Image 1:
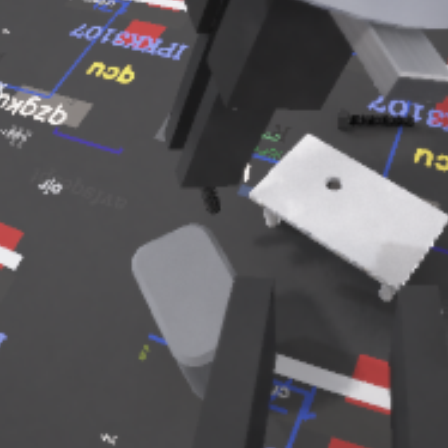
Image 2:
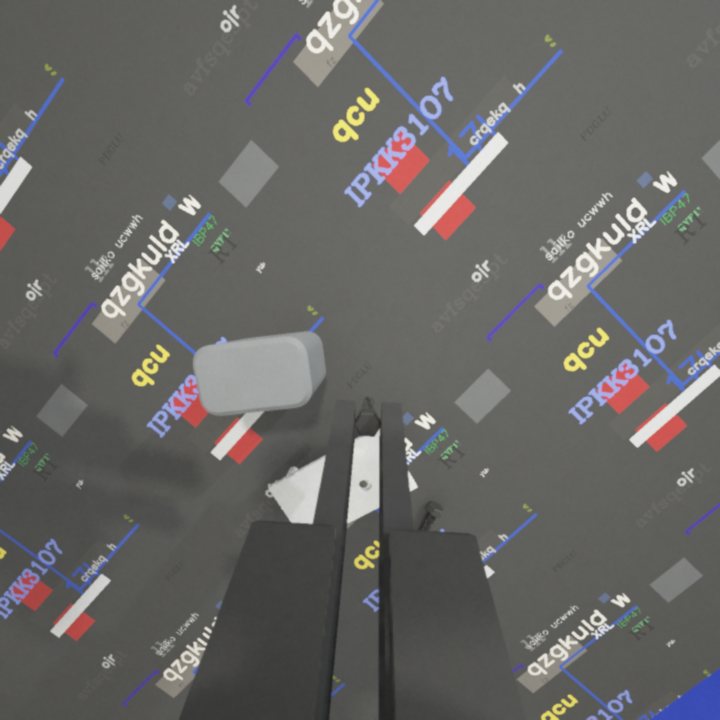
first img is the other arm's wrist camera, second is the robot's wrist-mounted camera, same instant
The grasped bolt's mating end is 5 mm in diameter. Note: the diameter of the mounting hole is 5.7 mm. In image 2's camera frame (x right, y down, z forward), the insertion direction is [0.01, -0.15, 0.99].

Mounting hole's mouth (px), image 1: (334, 183)
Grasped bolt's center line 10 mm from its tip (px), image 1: (208, 192)
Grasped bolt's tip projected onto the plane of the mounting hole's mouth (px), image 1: (216, 219)

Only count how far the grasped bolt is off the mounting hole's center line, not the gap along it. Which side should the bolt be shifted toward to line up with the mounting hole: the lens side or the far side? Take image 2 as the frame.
the far side

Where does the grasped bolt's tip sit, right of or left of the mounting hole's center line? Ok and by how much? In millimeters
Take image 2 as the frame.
Right, 2 mm

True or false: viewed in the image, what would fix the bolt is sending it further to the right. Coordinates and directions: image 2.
False

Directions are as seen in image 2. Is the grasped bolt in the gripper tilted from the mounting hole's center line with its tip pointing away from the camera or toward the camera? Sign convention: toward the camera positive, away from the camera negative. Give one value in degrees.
-3

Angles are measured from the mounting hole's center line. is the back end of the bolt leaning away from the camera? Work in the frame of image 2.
no
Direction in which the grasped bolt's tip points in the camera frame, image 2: [0.03, -0.09, 1.00]
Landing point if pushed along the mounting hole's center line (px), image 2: (368, 397)
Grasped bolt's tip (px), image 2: (368, 402)
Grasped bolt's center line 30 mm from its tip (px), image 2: (367, 423)
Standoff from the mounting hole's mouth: 7 mm
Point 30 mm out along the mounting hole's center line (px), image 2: (364, 532)
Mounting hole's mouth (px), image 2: (364, 486)
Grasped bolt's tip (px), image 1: (213, 208)

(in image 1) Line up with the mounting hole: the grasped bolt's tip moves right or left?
Right
